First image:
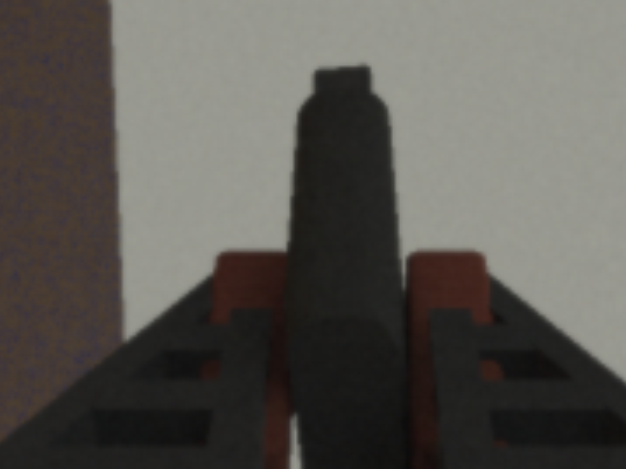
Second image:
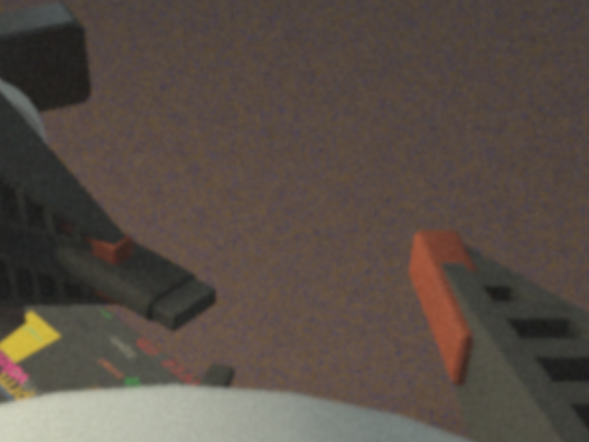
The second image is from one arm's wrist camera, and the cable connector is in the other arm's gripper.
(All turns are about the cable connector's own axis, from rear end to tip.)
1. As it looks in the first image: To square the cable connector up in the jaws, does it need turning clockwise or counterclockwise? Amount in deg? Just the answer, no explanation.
clockwise, 5 degrees

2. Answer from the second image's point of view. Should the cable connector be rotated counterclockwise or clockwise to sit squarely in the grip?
counterclockwise
